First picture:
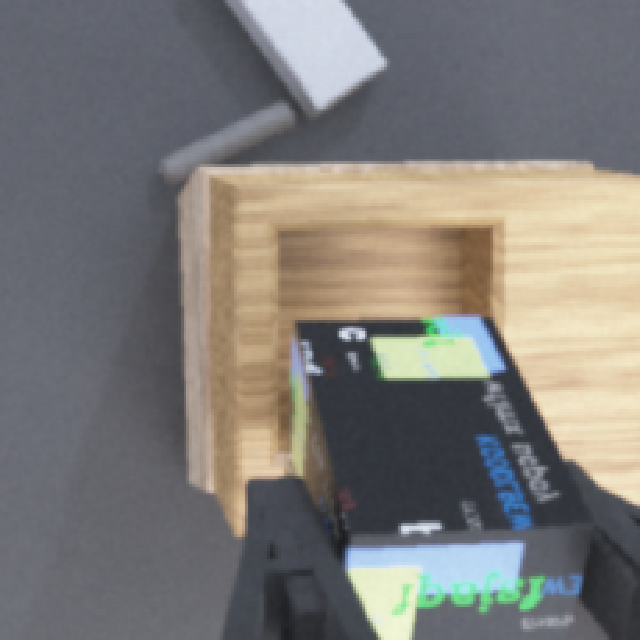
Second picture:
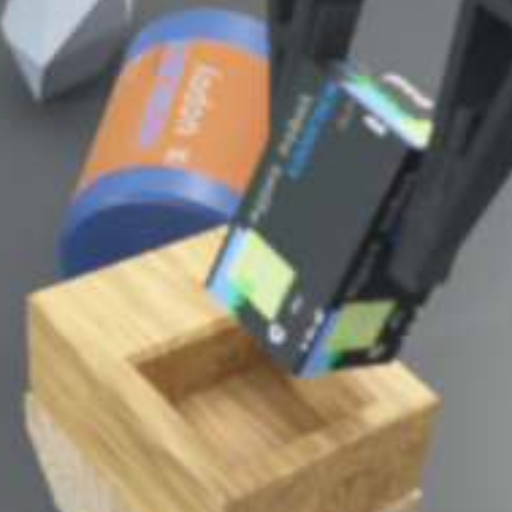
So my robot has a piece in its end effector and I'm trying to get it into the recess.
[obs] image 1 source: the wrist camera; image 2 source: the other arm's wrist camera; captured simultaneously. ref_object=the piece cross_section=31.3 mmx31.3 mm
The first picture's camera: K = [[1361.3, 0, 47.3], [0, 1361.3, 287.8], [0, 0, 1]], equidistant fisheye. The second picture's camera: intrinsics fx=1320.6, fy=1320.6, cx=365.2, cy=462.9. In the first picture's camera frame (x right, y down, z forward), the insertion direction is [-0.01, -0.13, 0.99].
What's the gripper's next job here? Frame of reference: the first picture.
Tilt the piece's back end 2.4 degrees right and 19.8 degrees up in the image, pivoting on its tip. Move the piece 5 mm right and 7 mm up in the image. Then guide it straight in.
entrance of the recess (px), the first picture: [389, 340]
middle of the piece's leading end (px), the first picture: [385, 404]
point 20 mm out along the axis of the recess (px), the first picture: [422, 362]
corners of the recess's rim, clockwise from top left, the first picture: [279, 232], [495, 226], [491, 443], [280, 454]
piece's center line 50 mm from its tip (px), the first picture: [452, 611]
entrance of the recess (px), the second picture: [251, 379]
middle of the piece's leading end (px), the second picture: [298, 326]
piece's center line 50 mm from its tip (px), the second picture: [400, 121]
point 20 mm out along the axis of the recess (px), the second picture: [259, 310]
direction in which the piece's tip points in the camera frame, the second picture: [-0.42, 0.75, 0.51]
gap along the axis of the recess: 16 mm
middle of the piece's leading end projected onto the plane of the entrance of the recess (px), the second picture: [290, 380]
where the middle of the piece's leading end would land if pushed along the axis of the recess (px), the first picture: [362, 384]

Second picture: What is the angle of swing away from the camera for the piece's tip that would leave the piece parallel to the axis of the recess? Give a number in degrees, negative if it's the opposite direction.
11.4

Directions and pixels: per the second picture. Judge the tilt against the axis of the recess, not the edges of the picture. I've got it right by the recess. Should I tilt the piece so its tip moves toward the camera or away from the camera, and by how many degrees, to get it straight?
Tip away from the camera, 11.4°
